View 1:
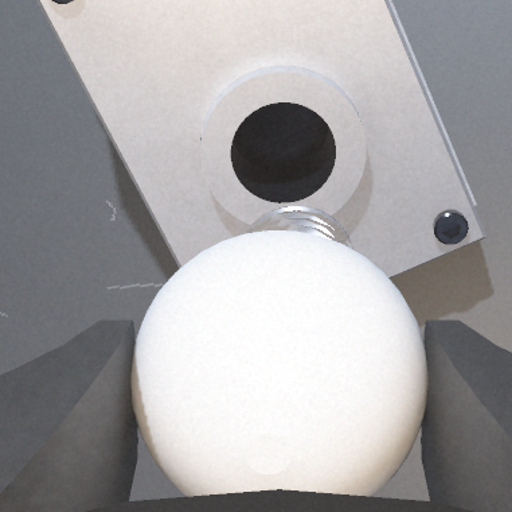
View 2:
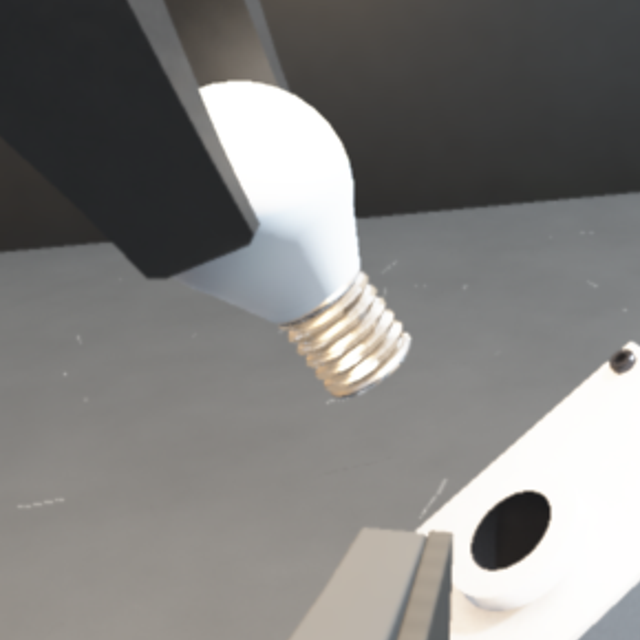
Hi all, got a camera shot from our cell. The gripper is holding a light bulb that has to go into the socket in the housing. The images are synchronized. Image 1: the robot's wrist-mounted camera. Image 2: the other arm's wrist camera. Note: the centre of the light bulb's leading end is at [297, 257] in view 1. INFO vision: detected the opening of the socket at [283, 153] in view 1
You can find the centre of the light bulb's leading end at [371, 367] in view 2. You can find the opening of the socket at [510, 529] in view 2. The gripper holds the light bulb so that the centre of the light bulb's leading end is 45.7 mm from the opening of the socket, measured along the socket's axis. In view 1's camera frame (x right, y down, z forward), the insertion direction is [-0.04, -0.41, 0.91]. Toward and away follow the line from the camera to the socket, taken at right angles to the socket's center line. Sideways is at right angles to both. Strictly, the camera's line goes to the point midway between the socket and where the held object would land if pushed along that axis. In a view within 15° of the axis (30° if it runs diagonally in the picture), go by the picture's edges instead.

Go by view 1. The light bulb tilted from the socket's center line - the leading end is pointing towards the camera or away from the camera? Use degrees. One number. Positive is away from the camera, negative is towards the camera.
2
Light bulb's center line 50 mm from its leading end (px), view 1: [271, 430]
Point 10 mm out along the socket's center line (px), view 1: [286, 172]
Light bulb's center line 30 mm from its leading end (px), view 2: [271, 229]
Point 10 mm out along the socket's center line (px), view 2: [483, 496]
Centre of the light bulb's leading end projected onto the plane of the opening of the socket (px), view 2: [508, 530]
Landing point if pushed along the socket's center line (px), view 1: [283, 155]
